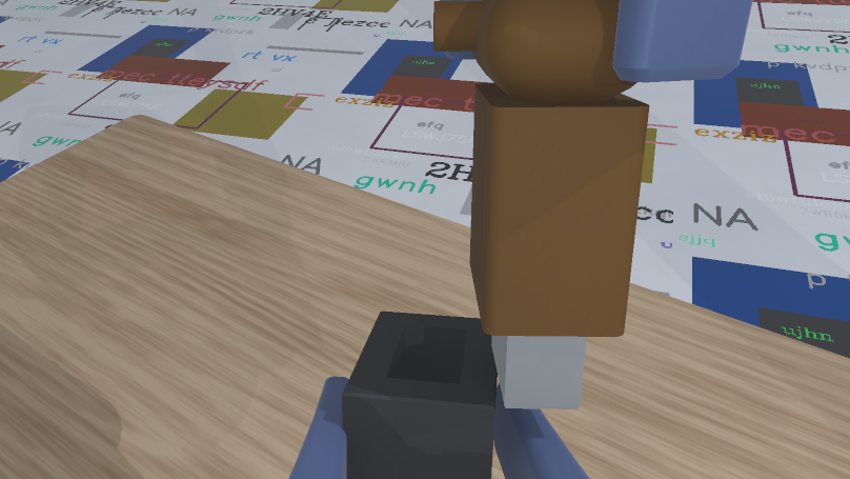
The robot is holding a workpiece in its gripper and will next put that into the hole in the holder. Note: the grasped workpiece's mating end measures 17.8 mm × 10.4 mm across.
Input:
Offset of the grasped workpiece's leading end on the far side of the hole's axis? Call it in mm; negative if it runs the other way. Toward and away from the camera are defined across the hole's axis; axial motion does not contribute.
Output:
-6
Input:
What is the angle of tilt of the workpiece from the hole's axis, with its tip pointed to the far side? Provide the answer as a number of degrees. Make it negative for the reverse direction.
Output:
0
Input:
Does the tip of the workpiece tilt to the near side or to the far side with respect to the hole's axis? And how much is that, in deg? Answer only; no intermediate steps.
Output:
0°
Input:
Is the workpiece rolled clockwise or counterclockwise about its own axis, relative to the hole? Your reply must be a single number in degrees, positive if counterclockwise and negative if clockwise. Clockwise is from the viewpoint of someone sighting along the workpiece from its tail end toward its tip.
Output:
8
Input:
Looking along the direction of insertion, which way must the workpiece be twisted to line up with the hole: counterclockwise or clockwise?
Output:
clockwise
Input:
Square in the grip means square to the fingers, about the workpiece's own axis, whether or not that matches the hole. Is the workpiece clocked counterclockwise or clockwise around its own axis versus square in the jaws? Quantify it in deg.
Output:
26° clockwise
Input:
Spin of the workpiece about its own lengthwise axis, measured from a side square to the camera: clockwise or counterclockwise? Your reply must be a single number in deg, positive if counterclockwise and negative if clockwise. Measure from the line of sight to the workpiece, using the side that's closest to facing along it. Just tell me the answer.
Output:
10
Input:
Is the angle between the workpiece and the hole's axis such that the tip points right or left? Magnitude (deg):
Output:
1° right
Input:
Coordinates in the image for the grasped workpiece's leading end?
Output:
x=531, y=378
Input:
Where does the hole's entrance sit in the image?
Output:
x=429, y=351
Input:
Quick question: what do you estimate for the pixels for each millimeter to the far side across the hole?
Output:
2.9
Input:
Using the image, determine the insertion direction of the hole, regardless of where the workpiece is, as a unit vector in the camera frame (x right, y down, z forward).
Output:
[0.00, 0.94, 0.33]
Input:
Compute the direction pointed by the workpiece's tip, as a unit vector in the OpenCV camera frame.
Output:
[0.01, 0.94, 0.33]
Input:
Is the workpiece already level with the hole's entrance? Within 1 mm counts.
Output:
yes
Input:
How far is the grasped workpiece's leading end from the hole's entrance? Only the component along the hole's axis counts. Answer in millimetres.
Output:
0 mm
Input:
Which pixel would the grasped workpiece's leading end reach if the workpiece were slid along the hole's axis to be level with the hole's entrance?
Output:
x=531, y=379
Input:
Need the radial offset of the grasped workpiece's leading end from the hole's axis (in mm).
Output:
17
